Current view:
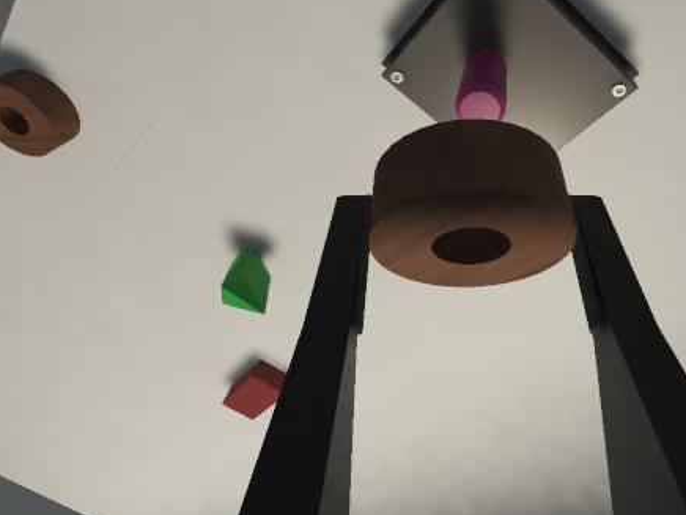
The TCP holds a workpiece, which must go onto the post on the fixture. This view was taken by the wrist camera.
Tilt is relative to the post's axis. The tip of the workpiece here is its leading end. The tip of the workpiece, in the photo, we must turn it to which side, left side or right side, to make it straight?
right
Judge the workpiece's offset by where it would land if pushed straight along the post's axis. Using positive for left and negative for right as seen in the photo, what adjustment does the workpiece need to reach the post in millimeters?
-0.9 mm
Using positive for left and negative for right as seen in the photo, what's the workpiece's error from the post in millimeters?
+0.9 mm
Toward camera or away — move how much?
2.0 mm away from the camera.
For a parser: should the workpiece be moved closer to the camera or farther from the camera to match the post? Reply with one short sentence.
It should be moved farther from the camera.
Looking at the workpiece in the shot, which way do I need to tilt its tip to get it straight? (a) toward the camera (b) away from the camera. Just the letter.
b
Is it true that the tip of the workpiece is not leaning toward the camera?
No
